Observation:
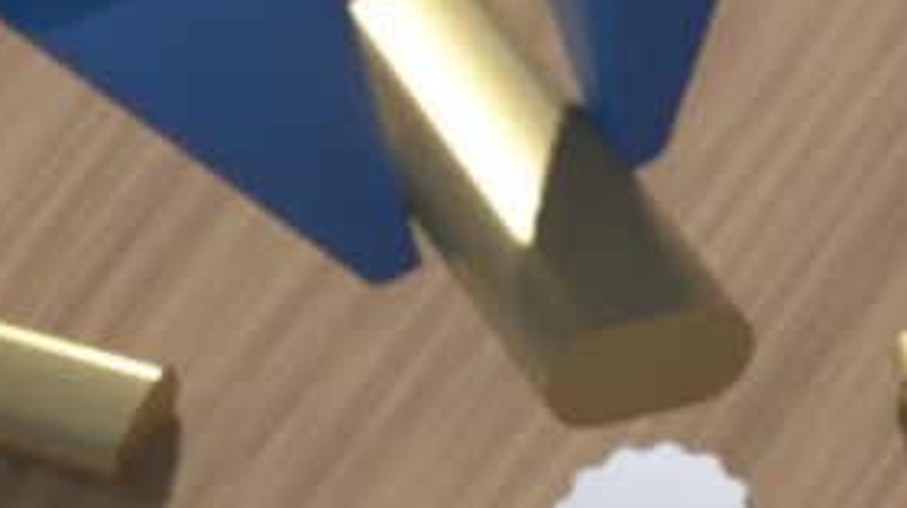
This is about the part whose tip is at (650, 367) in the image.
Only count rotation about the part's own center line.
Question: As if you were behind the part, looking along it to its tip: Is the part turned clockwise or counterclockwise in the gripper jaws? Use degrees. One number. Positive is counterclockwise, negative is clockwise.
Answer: 15.6

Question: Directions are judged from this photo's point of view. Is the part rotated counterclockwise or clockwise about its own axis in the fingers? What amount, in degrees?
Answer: Clockwise, 15.6 deg

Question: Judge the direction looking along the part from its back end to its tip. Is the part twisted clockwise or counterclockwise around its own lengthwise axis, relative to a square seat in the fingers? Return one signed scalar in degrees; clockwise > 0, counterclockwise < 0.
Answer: -15.6
